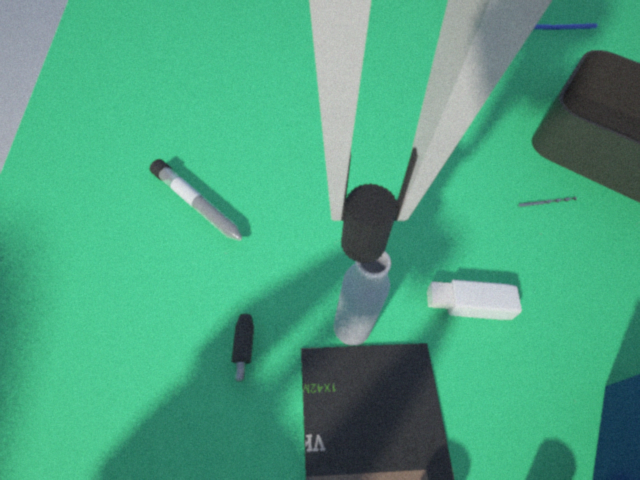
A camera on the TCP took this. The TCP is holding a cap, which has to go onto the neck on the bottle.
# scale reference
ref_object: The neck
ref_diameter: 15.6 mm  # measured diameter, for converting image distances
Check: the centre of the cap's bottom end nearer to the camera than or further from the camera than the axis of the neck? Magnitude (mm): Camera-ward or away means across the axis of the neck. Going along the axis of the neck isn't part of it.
3.4 mm further

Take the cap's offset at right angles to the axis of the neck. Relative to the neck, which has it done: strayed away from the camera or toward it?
away

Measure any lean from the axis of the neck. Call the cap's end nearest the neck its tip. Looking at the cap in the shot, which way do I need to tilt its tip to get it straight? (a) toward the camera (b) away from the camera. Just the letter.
a

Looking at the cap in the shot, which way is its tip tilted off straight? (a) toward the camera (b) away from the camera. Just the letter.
b

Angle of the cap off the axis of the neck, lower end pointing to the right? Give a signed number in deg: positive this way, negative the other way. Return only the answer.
1

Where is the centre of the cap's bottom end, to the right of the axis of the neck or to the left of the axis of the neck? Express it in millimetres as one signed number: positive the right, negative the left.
-6.6

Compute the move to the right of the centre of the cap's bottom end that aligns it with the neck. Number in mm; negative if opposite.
6.6

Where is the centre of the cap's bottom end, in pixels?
(363, 243)

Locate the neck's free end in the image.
(373, 261)

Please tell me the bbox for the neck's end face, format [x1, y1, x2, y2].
[356, 246, 390, 276]

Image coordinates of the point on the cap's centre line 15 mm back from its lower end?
(367, 225)

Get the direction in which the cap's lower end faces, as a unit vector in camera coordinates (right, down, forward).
[0.00, 0.51, 0.86]

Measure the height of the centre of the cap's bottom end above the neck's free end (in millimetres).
6.6

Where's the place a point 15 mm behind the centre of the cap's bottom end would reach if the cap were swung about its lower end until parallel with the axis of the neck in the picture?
(368, 224)

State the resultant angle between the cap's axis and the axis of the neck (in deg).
2
